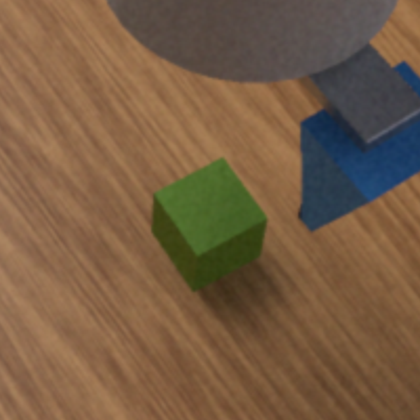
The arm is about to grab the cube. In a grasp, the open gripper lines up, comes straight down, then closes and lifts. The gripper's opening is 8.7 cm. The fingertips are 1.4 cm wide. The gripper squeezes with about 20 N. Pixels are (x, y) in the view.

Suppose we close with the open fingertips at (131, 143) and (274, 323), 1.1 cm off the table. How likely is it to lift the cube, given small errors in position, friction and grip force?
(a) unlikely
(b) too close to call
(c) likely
c
